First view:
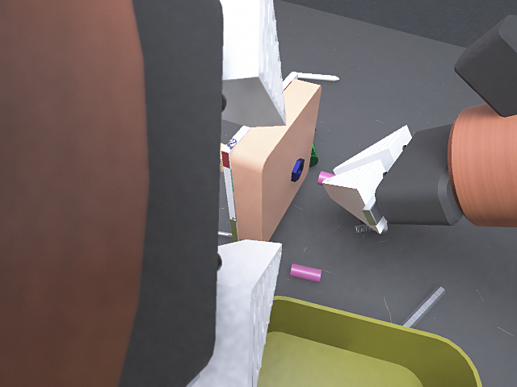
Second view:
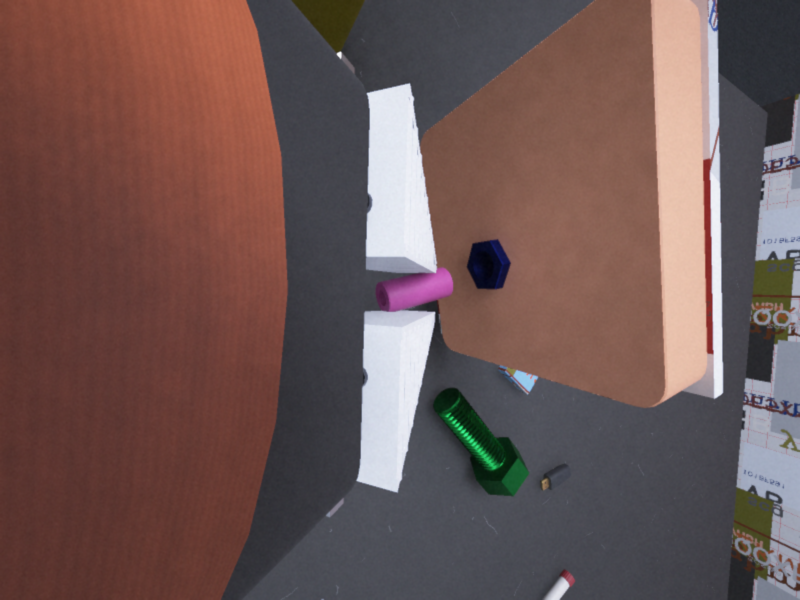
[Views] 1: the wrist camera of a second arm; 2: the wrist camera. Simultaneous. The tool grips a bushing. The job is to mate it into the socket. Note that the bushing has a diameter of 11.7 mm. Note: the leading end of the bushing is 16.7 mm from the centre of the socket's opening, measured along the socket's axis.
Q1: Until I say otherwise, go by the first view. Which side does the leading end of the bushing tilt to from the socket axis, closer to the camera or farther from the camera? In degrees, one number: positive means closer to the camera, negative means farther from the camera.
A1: 3

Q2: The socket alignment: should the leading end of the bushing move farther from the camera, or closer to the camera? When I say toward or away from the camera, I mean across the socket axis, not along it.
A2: closer

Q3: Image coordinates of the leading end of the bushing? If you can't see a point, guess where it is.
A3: [319, 177]

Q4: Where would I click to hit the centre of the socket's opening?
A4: [300, 170]

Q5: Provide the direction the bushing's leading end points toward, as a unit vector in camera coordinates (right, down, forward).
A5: [-0.92, -0.30, 0.27]

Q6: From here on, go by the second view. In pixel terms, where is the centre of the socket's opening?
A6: [483, 265]

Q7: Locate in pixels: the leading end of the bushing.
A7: [443, 282]

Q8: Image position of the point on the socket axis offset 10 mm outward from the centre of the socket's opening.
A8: [463, 269]

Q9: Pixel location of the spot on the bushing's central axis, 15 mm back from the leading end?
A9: [410, 291]

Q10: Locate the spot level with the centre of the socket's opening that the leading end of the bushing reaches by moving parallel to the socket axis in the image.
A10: [477, 276]

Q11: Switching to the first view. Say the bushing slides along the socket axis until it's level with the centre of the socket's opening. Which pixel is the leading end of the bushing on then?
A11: [301, 171]

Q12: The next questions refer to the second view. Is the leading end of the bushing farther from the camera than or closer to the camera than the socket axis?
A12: farther

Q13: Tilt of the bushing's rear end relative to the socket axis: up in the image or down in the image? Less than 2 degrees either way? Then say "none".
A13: down

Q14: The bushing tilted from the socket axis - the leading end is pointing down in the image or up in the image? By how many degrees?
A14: 4 degrees up
